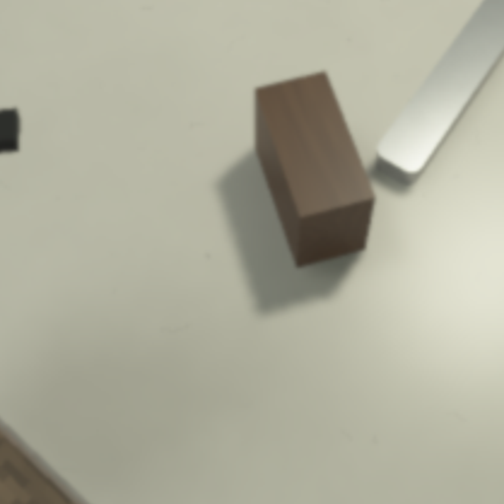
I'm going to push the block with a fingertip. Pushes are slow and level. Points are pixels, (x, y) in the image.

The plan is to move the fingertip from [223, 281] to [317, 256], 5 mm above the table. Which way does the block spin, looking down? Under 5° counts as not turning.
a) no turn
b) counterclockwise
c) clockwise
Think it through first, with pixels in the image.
In the image, it goes mostly right.
The center of mass is at [310, 170]. Projected to the push's height, it's at [309, 192].
The push's line passes below the center of mass.
Pushing right, below the center of mass, turns it counterclockwise.
Answer: b
